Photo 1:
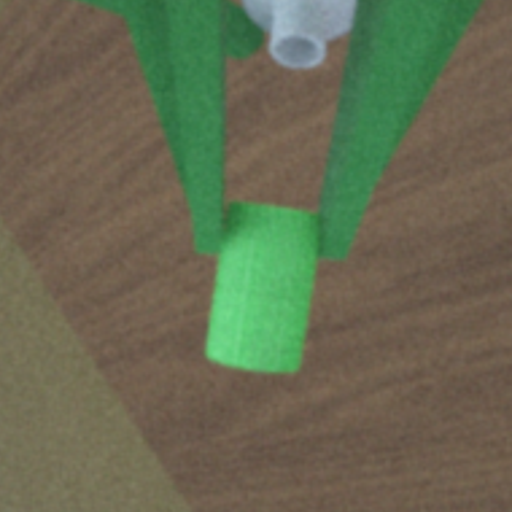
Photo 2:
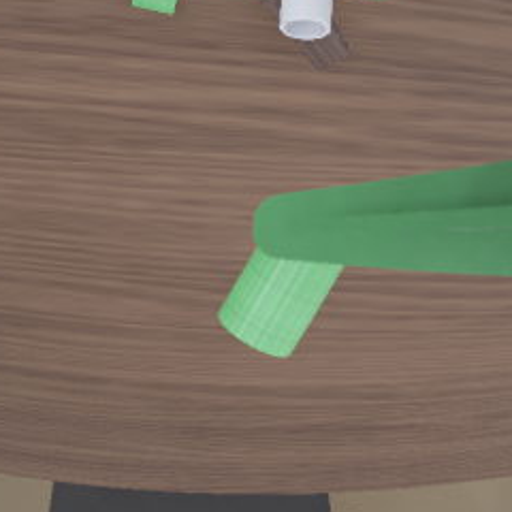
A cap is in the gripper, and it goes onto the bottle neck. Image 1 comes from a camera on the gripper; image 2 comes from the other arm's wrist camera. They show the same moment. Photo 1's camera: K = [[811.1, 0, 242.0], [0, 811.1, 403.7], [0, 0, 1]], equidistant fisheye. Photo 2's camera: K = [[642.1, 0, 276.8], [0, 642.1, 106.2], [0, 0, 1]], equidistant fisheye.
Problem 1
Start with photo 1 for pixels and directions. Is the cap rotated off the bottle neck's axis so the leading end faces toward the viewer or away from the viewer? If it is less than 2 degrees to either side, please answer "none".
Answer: toward
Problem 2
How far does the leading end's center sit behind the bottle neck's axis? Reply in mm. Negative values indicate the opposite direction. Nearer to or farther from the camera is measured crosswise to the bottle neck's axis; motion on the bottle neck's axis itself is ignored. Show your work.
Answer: Photo 1: leading end at [276, 207], bottle neck at [297, 51]
Photo 2: leading end at [322, 218], bottle neck at [305, 29]
Let g be the gap along the axis, d the offset away from photo 1's camera, and s the offset to the right in photo 1
s ≈ -0.6 mm
In photo 1 it looks 28.7 mm out along the axis: 0.75 g + 0.66 d = 28.7
In photo 2 it looks 5.4 mm across the axis (right is positive): -0.87 d + 0.5 s = 5.4
Solving: g = 44.0 mm, d = -6.6 mm
So: -6.6
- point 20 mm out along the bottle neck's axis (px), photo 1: [289, 123]
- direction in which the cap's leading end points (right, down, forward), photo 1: [0.15, -0.96, -0.24]
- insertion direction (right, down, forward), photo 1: [0.12, -0.95, 0.28]
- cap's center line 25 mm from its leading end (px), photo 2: [263, 319]
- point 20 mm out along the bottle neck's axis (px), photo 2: [301, 111]
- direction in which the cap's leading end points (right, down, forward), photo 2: [0.49, -0.87, 0.04]
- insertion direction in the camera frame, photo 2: [0.06, -0.95, 0.30]
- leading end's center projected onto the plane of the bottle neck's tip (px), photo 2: [329, 23]
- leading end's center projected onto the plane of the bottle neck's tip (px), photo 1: [297, 30]
